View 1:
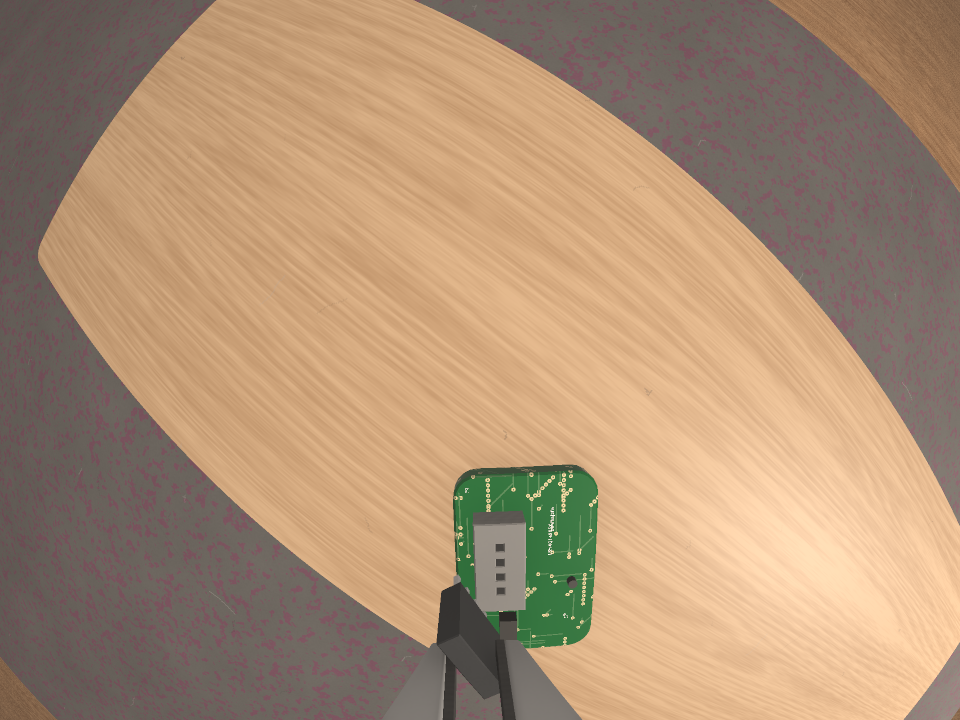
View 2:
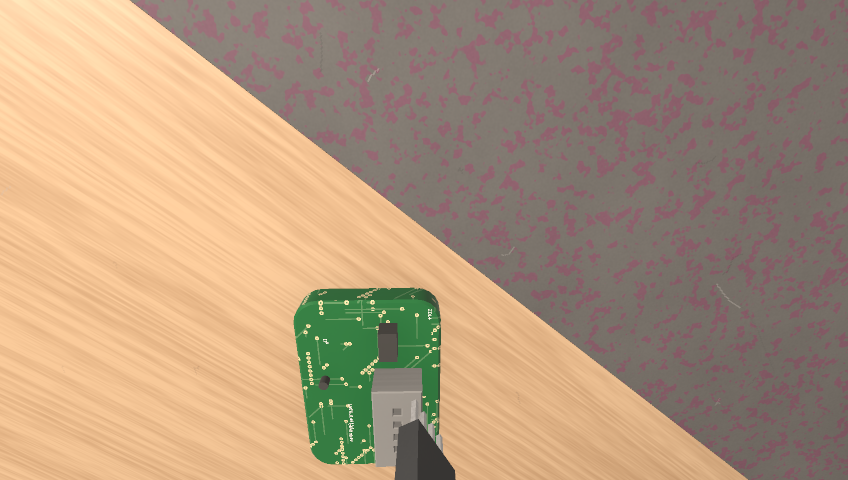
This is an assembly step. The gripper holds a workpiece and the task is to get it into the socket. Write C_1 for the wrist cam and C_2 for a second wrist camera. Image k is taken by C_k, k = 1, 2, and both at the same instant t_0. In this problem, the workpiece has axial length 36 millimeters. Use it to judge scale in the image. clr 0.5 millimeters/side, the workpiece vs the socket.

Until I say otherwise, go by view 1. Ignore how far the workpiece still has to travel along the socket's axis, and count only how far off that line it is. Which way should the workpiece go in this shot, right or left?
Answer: It should go right.
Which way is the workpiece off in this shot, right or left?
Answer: It's off to the left.
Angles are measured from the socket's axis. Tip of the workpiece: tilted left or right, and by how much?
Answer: Left by 1.5°
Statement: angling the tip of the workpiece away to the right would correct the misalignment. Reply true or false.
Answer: true
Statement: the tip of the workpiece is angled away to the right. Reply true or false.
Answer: false
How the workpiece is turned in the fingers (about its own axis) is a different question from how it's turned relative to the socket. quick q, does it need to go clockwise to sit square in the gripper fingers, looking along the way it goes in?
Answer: yes
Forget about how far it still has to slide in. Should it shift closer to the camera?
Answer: Yes
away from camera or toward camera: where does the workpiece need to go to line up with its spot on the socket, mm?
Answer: toward camera, 7.3 mm
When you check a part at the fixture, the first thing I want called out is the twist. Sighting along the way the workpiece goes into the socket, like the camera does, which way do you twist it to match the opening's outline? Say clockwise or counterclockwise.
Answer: clockwise
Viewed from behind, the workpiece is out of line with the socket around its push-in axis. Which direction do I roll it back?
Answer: Clockwise
